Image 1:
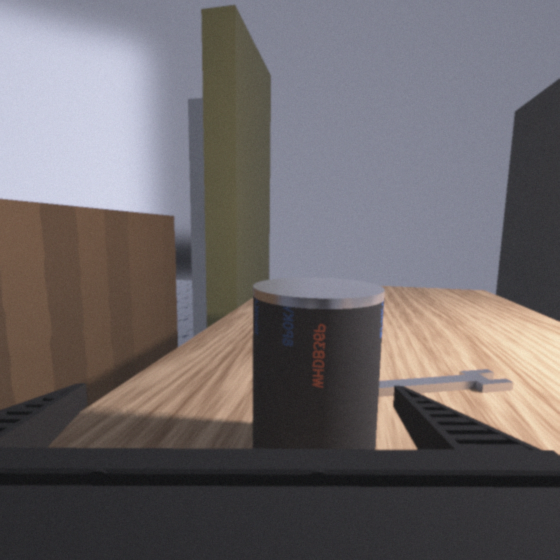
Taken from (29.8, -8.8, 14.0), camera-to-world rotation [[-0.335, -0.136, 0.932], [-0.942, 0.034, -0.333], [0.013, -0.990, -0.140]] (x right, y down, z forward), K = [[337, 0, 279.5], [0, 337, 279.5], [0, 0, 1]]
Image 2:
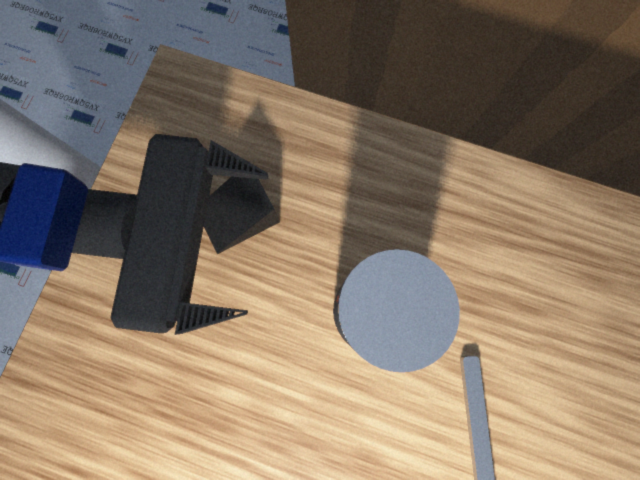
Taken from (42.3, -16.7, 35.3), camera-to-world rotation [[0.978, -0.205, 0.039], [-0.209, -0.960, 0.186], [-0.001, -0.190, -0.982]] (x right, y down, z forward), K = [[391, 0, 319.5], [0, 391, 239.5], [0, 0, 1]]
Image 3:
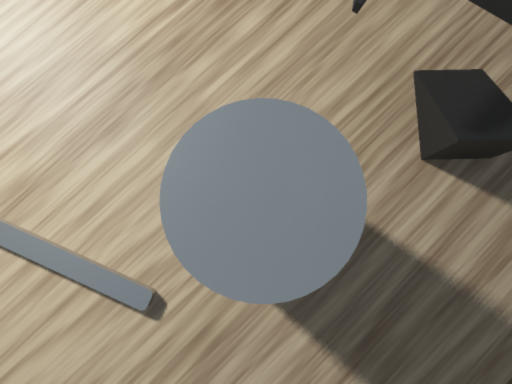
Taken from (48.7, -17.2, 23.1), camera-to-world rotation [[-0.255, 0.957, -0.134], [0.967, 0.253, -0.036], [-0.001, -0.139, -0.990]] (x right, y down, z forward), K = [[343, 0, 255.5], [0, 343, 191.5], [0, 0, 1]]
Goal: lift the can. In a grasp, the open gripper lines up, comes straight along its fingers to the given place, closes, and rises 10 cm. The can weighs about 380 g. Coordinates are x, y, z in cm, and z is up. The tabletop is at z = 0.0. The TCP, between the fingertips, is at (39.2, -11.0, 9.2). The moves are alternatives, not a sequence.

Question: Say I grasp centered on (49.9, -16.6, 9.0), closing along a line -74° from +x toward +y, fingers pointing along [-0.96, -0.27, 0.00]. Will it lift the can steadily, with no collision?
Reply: No

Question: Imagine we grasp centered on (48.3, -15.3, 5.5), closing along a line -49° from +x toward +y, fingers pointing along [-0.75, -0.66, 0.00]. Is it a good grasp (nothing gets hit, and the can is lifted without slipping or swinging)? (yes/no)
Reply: no
